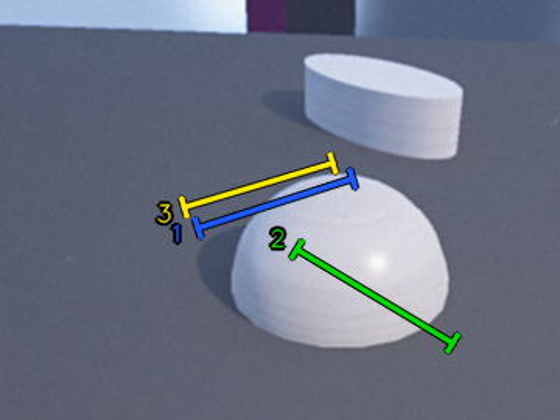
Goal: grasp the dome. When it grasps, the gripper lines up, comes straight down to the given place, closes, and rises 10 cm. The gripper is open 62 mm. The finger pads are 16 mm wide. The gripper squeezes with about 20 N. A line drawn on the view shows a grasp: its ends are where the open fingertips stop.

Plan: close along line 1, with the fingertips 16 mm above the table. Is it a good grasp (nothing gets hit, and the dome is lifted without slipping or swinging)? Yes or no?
No
